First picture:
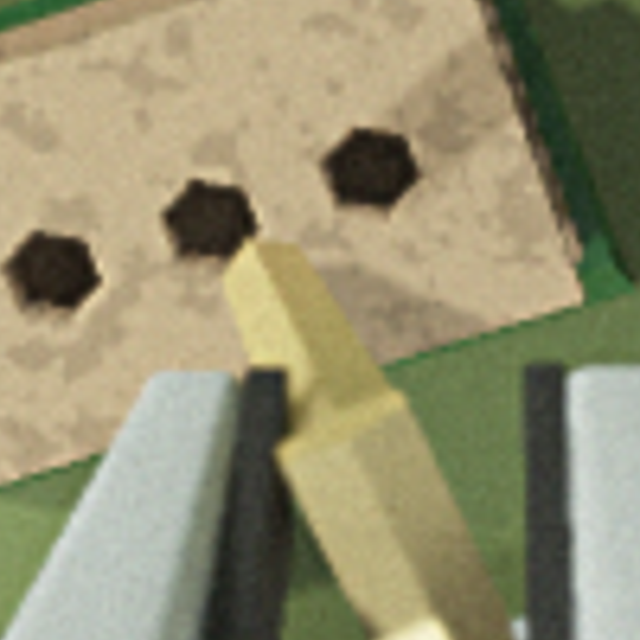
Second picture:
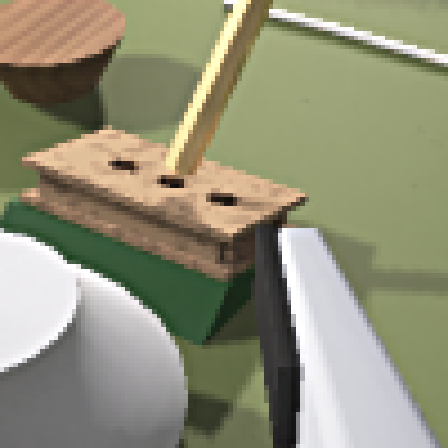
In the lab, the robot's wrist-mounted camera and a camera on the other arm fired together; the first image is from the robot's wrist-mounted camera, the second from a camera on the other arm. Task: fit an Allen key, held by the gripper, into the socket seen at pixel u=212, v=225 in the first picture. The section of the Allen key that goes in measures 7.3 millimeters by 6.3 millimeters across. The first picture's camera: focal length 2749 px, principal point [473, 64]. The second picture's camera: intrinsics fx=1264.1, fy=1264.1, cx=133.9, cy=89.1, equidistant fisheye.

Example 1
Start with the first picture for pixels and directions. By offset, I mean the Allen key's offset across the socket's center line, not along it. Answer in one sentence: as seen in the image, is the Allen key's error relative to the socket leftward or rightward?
Its error is rightward.

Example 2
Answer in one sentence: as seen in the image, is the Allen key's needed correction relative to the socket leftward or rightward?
Its needed correction is leftward.

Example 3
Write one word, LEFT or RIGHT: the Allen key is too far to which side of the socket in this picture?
RIGHT

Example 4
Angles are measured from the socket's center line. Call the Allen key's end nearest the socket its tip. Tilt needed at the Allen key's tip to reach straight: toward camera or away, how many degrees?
Toward, 17°

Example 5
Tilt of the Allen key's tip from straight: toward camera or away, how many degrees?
Away, 17°

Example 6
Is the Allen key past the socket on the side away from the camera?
Yes

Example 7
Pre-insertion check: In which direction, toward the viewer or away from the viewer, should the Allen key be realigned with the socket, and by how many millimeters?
Toward the viewer, 1.2 mm

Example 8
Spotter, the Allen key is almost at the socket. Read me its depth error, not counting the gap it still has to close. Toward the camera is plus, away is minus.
-1.2 mm

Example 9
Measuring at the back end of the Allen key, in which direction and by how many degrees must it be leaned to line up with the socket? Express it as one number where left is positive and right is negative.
+5°

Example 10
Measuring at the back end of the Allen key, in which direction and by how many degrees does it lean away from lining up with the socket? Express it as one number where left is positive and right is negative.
-5°
